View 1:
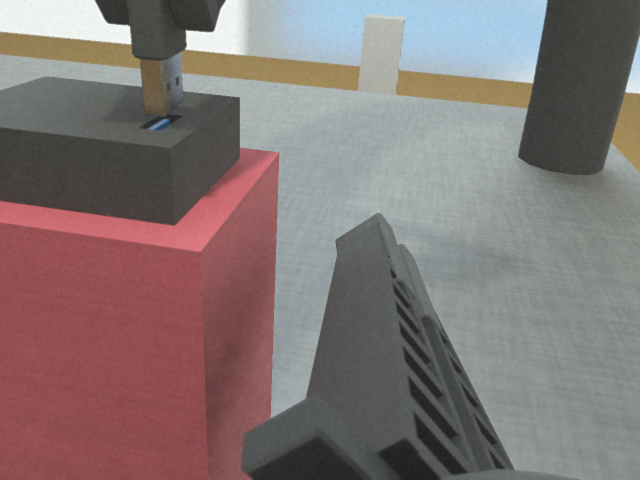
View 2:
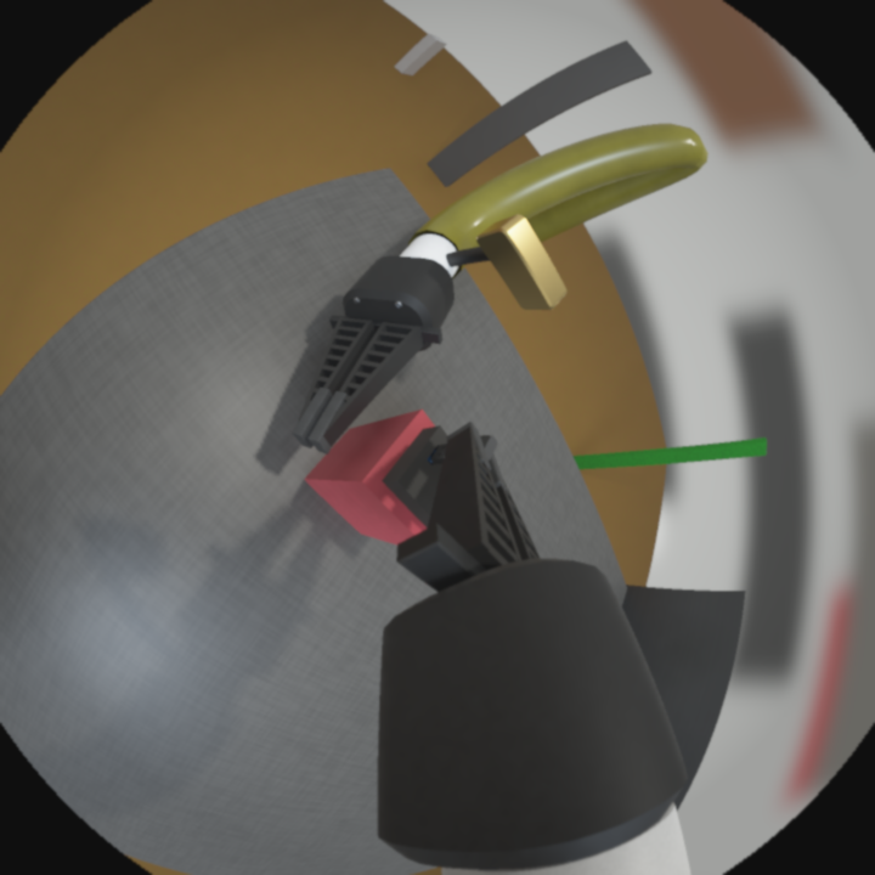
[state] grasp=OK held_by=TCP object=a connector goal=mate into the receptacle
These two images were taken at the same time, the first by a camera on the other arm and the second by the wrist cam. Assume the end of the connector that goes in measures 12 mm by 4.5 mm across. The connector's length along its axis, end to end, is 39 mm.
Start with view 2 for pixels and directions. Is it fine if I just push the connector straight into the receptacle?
Not yet. Turn the connector 2° clockwise, as seen from its back end. Move the connector 0.9 mm away from the camera. Then push it straight in.
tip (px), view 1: [164, 108]
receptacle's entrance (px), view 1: [161, 121]
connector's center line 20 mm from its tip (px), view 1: [158, 12]
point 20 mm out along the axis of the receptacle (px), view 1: [155, 26]
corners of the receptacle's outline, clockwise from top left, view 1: [137, 128], [162, 113], [183, 115], [160, 130]
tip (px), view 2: [437, 454]
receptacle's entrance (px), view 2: [435, 455]
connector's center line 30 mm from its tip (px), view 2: [476, 449]
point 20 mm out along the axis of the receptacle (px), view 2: [459, 452]
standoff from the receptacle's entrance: 2.8 mm
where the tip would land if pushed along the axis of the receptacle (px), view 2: [434, 454]
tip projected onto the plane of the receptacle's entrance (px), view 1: [165, 121]
